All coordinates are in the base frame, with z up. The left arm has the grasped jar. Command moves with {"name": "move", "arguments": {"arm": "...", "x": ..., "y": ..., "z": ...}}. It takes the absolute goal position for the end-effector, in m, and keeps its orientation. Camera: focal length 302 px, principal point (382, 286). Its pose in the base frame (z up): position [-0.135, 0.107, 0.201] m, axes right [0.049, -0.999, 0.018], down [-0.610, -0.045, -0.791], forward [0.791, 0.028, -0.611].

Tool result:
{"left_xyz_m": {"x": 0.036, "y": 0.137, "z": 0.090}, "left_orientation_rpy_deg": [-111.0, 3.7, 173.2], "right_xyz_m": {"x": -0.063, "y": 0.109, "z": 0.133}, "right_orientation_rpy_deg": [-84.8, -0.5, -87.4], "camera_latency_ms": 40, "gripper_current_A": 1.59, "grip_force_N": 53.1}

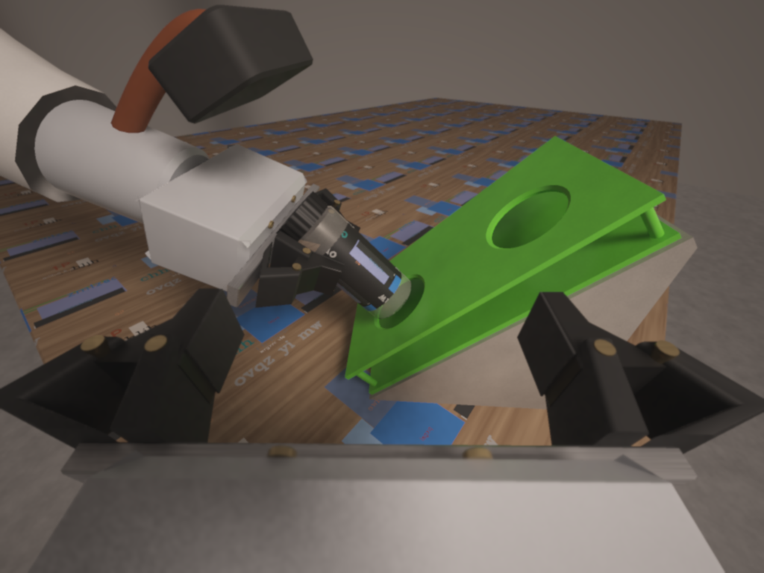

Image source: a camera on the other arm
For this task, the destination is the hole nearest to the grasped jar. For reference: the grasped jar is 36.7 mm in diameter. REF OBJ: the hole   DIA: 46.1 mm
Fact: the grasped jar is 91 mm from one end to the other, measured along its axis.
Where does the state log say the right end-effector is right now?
{"x": -0.063, "y": 0.109, "z": 0.133}

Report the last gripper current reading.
1.59 A
